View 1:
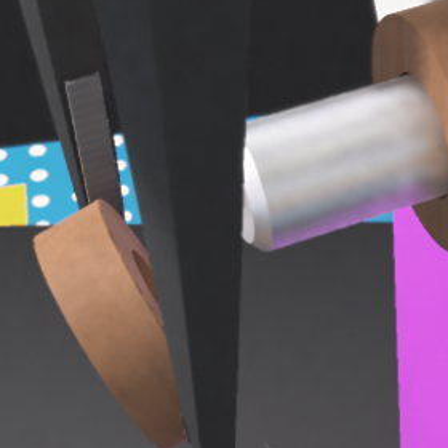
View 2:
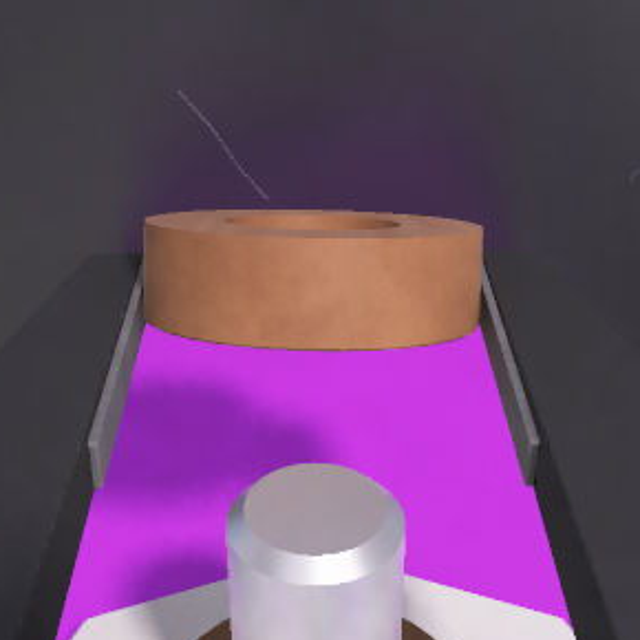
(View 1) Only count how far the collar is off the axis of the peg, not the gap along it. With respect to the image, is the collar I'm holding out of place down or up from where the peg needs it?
down
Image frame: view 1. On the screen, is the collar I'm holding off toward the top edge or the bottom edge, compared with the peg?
bottom
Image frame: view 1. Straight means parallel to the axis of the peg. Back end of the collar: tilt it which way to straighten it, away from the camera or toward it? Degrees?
Toward the camera, 15.3°
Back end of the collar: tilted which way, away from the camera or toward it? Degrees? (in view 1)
Away from the camera, 15.3°
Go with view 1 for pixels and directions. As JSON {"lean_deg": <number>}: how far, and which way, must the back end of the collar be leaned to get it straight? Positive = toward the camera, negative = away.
{"lean_deg": 15.3}
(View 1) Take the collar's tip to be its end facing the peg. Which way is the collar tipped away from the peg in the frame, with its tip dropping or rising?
rising
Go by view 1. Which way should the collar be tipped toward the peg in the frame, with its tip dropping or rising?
dropping
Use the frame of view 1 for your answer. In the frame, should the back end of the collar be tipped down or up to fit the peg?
up
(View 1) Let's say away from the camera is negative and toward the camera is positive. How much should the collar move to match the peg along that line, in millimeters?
+12.2 mm
